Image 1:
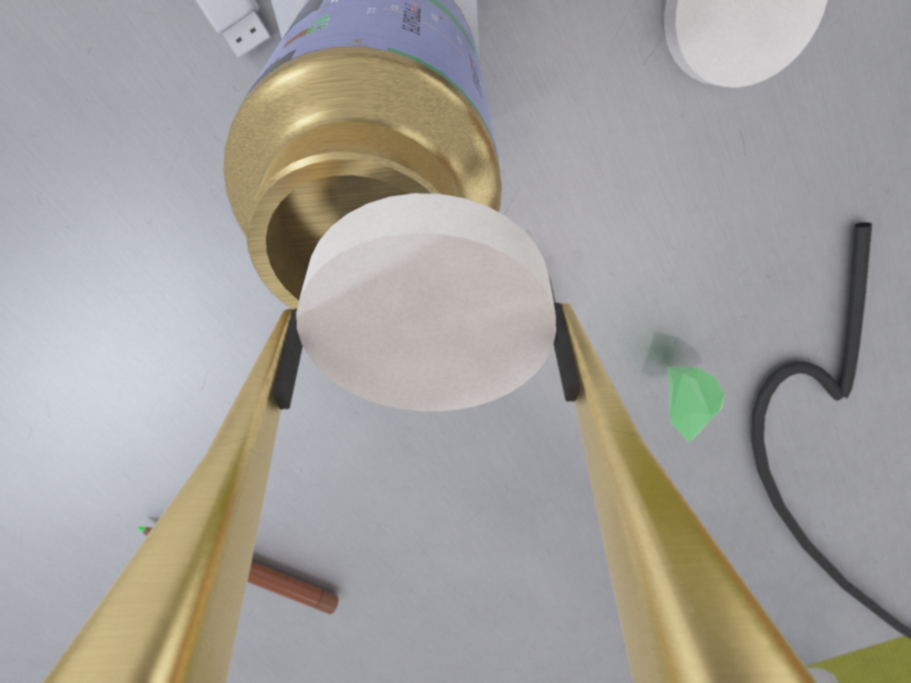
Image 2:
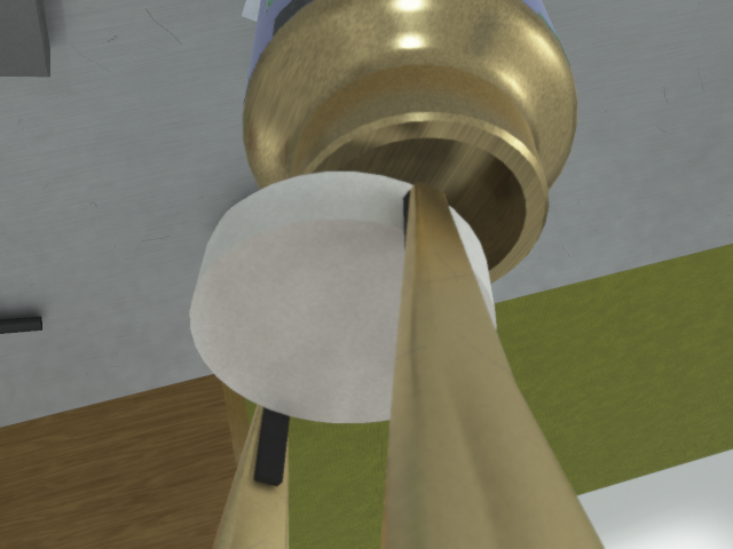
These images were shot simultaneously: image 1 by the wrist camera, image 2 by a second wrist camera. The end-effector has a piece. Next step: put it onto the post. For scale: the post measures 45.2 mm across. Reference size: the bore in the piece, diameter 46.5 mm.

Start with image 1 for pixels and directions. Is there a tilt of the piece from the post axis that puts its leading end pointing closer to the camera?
yes
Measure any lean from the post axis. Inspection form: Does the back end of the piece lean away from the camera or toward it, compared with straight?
The back end leans 4° away from the camera.
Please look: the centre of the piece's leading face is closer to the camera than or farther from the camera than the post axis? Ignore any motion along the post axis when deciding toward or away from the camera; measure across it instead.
farther
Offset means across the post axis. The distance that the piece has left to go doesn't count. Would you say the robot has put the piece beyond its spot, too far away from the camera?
Yes
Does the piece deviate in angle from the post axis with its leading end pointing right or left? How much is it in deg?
right, 2°
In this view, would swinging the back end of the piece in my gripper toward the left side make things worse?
Yes
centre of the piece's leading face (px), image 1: (429, 296)
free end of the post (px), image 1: (356, 256)
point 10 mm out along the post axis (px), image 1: (352, 286)
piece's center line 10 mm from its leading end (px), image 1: (427, 330)
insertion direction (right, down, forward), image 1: [-0.04, -0.70, 0.72]
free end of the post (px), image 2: (419, 225)
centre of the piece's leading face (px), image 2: (345, 286)
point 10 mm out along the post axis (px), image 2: (424, 266)
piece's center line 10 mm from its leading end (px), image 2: (343, 328)
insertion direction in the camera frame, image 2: [-0.03, -0.73, 0.68]
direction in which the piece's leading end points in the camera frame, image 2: [0.01, -0.69, 0.72]
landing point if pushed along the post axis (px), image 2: (345, 265)
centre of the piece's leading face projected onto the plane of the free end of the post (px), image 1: (429, 281)
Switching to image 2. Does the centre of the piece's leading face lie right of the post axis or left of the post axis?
left
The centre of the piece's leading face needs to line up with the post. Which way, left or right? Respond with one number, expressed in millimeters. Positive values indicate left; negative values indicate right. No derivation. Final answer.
-14
